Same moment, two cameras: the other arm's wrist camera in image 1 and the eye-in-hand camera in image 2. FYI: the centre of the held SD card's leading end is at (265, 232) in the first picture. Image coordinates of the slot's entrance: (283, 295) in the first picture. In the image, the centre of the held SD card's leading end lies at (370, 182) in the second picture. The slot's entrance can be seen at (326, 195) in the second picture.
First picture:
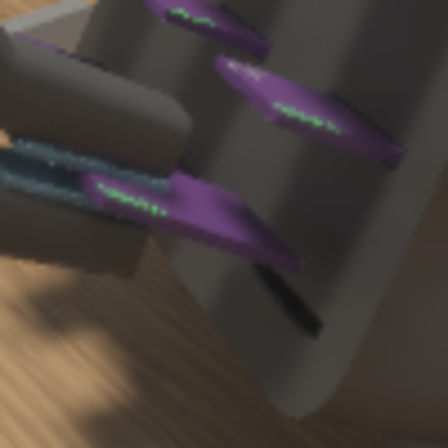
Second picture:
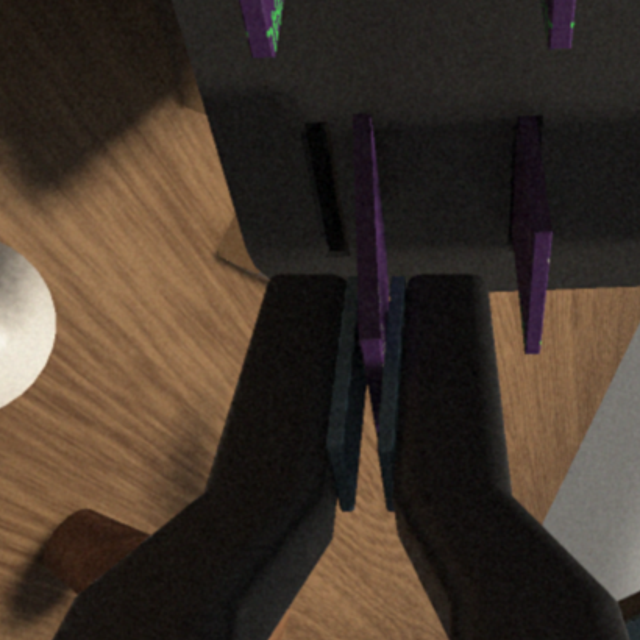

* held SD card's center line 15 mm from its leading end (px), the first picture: (179, 202)
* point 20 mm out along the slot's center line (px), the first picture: (161, 261)
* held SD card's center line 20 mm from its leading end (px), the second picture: (376, 310)
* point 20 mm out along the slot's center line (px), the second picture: (317, 312)
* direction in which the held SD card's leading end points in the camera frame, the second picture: [-0.10, -0.80, 0.59]
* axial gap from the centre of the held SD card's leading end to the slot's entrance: 3.7 mm
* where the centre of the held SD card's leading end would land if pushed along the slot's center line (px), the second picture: (371, 162)
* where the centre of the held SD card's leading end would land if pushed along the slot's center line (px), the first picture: (286, 239)

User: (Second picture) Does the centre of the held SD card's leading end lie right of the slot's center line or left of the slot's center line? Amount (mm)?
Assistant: right, 5.6 mm

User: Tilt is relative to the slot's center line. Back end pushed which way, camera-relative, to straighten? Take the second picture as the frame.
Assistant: Toward the camera.

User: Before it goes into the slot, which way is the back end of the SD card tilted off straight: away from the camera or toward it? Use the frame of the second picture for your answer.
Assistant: The back end is tilted 2° away from the camera.

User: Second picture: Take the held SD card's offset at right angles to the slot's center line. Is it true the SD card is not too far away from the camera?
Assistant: Yes

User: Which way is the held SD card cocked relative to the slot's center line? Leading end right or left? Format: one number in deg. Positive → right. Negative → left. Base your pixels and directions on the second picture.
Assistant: -3

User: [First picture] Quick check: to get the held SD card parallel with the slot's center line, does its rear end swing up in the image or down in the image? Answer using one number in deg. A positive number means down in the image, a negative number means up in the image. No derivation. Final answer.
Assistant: 2

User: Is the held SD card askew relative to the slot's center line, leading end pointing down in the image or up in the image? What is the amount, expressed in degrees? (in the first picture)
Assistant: down, 2°
